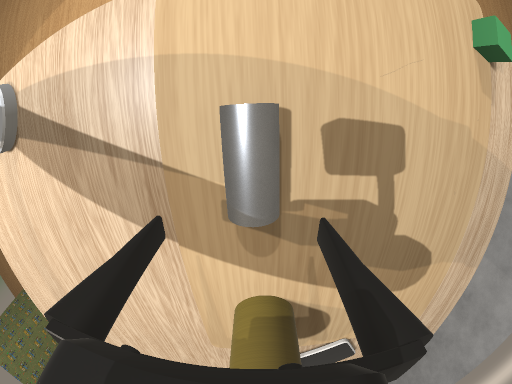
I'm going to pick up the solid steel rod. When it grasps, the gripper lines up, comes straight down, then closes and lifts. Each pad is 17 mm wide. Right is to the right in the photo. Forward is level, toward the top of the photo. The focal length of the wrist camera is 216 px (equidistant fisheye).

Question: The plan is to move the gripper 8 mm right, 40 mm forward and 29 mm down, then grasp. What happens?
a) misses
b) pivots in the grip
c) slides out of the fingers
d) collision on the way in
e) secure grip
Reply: e
